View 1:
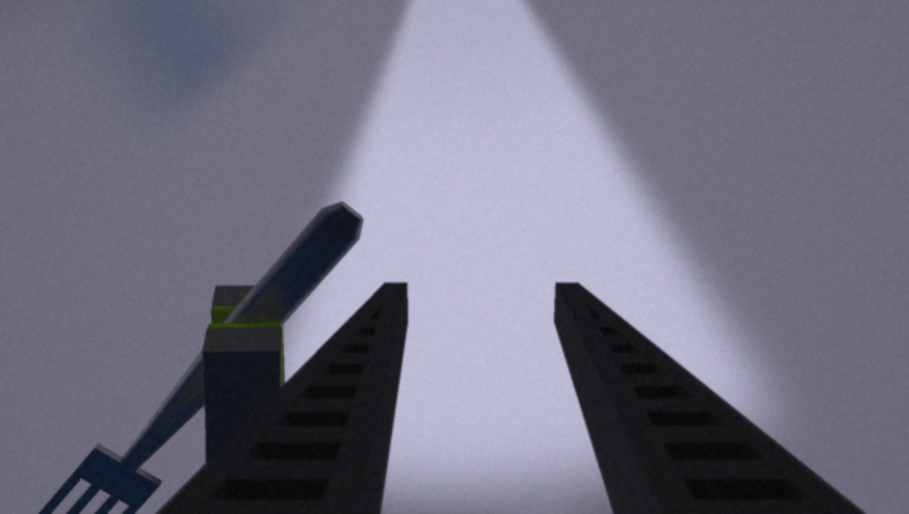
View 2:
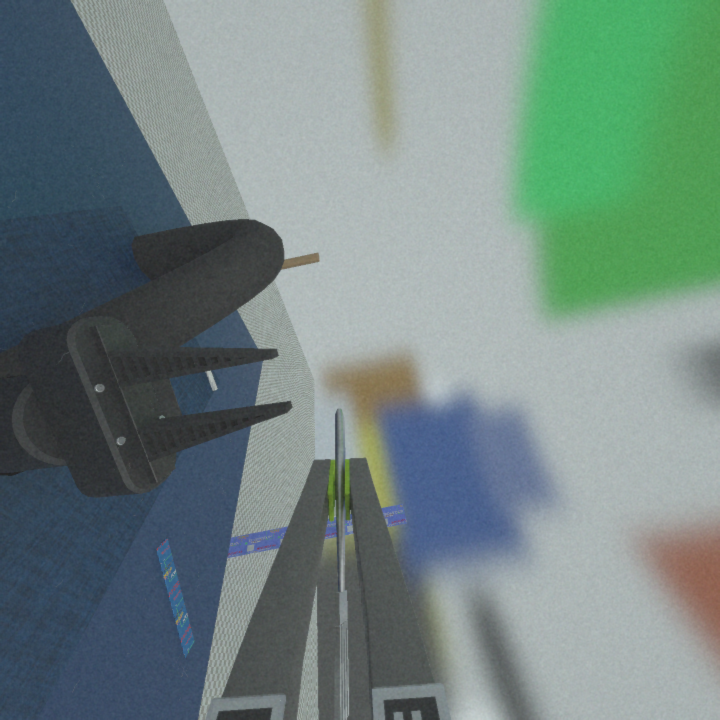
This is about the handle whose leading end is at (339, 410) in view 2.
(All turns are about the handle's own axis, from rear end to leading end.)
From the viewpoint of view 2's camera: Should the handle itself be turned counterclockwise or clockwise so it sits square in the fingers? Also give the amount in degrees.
8° clockwise

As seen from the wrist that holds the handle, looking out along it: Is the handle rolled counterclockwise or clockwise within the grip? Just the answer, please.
counterclockwise
